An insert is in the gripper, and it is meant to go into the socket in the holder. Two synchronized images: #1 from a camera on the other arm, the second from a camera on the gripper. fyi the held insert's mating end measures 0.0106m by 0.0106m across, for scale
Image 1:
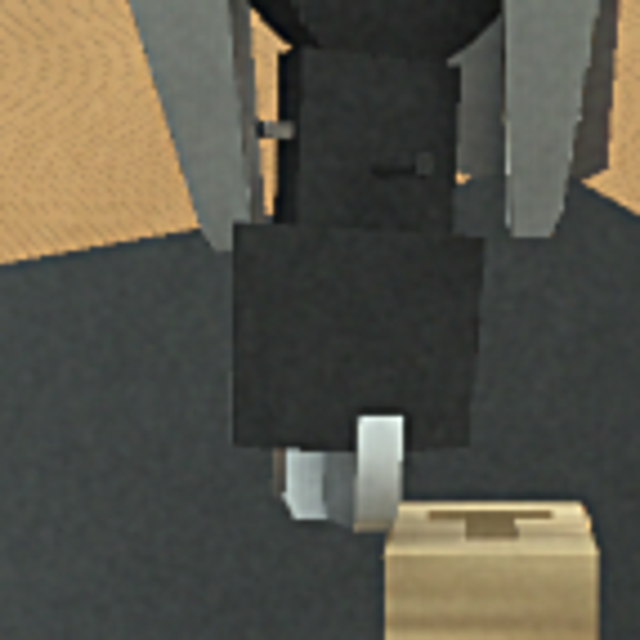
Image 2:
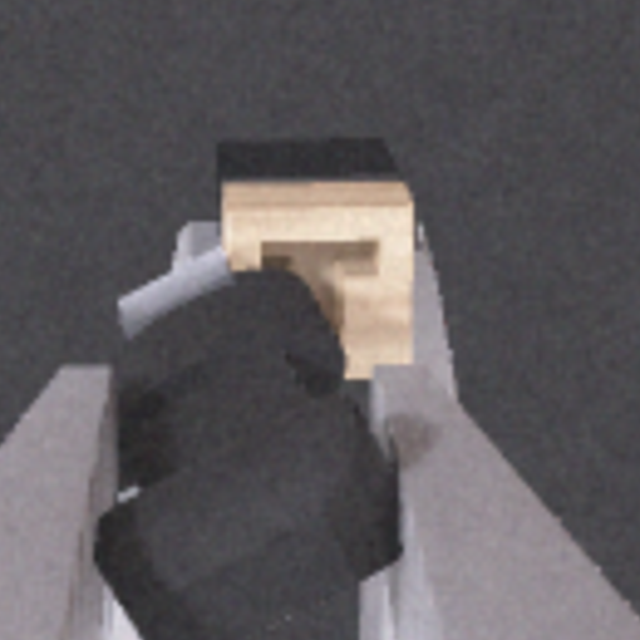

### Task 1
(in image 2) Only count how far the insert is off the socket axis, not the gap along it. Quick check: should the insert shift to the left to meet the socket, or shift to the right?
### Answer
It should shift to the right.
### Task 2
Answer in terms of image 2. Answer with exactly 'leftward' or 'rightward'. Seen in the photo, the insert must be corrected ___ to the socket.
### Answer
rightward
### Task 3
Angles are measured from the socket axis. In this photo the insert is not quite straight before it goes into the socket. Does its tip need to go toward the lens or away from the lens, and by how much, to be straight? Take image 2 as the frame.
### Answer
Toward the lens, 3°
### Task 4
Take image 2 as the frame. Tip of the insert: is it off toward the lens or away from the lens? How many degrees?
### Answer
Away from the lens, 3°
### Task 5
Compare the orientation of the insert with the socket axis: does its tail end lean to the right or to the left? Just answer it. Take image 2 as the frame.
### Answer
right
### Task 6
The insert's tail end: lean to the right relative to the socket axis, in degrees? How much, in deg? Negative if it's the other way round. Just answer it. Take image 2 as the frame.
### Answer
4
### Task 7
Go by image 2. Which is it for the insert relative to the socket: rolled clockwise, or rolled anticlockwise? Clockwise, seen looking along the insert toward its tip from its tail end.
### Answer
anticlockwise
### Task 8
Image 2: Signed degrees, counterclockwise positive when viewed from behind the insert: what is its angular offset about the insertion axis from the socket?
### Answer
+27
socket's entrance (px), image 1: [490, 524]
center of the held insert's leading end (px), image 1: [351, 521]
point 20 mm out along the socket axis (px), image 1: [489, 287]
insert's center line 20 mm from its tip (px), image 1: [361, 281]
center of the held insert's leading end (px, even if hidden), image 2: [194, 315]
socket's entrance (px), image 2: [320, 296]
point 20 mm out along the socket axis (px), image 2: [344, 387]
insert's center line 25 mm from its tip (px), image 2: [222, 417]
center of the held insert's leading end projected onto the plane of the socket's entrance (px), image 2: [194, 312]
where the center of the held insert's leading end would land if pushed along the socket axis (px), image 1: [351, 528]
